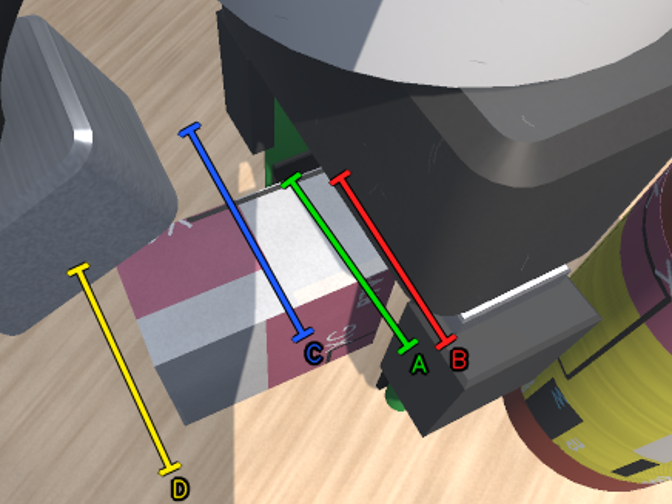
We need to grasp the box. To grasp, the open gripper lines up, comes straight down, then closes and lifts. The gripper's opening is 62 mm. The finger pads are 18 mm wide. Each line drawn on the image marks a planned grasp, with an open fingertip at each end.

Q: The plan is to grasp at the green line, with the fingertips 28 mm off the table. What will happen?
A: It's held firmly, and lifts cleanly.
